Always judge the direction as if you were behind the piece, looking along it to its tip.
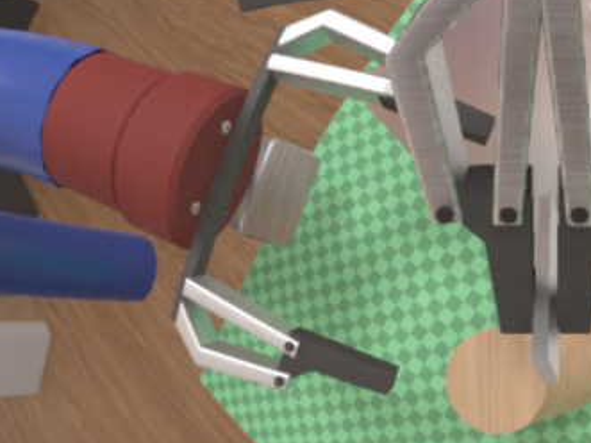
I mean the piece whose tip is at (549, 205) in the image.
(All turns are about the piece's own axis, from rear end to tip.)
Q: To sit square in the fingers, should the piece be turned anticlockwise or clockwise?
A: Clockwise
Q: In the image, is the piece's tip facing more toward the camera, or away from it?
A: Away
